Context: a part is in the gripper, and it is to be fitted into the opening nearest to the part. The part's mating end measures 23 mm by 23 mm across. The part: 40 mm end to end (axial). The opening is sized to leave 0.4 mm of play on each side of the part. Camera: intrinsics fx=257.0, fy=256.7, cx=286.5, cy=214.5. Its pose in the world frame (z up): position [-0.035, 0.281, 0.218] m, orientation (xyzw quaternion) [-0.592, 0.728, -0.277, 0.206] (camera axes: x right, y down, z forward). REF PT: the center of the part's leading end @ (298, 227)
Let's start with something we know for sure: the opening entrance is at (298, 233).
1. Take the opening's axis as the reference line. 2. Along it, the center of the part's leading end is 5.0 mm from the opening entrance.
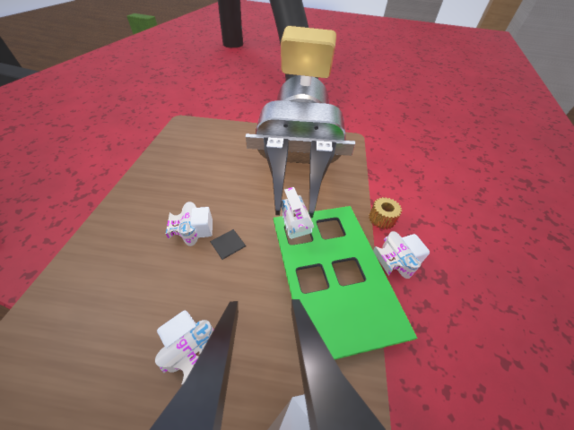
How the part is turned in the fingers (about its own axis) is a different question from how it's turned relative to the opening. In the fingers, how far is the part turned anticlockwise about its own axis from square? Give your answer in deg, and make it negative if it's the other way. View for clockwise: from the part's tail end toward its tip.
18.6

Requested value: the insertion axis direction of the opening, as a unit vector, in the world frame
[0.00, 0.00, -1.00]

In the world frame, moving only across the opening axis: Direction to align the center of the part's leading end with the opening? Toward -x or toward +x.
-x

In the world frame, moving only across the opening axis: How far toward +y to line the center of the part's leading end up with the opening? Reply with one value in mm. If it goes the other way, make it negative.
0.0

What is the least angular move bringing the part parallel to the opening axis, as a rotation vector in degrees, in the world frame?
[9, -4, 0]

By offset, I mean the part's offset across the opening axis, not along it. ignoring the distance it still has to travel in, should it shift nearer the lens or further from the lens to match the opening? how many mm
nearer the lens, 2.8 mm

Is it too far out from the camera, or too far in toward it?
Too far out from the camera, 2.8 mm.

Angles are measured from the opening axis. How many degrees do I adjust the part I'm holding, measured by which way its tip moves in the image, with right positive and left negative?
-9.8°

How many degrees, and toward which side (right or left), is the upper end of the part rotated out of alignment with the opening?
9.8° to the left

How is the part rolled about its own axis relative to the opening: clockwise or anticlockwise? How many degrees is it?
2.0 deg anticlockwise

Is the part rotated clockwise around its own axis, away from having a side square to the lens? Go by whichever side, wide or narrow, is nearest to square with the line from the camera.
no

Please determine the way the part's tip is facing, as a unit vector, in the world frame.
[-0.08, -0.15, -0.99]

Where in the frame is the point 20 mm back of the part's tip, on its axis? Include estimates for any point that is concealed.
(295, 213)

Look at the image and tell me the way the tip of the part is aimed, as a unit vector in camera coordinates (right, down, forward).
[0.14, 0.67, 0.73]

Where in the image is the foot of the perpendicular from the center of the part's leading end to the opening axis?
(298, 230)

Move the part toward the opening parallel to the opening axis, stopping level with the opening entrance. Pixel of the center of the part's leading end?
(297, 230)

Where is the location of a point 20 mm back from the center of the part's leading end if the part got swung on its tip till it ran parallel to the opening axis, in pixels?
(299, 214)
